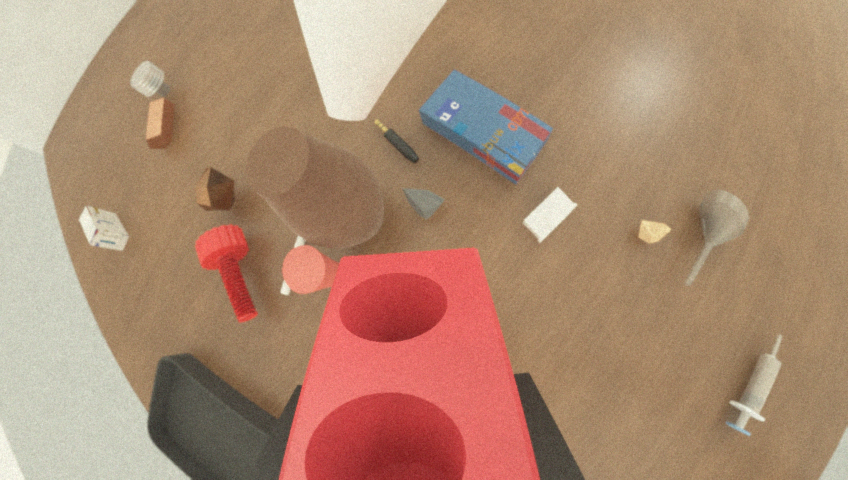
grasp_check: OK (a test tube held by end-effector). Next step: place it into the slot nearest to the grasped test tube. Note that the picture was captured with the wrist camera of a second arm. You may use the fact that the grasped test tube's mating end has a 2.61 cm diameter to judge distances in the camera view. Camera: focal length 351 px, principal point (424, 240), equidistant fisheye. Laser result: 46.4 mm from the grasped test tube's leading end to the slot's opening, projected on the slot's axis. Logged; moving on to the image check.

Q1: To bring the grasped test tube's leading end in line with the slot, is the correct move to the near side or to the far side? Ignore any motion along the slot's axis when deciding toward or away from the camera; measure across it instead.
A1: far side

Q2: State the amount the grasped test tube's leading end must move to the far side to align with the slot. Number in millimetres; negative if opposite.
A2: 7.3

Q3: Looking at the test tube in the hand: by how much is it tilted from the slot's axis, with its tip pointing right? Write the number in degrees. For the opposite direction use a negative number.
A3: -14.1

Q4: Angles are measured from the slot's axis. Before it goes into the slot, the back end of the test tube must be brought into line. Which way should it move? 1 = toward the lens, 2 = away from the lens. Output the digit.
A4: 2

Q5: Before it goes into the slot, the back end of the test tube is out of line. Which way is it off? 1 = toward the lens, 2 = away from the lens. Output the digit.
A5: 1
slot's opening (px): (392, 303)
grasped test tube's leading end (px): (347, 115)
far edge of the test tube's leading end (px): (347, 110)
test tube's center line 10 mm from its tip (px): (355, 57)
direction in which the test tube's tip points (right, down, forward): [-0.20, 0.81, 0.55]
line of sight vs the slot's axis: 51.4°
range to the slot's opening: 8.6 cm
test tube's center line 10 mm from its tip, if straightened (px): (340, 57)
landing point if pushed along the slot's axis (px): (380, 325)
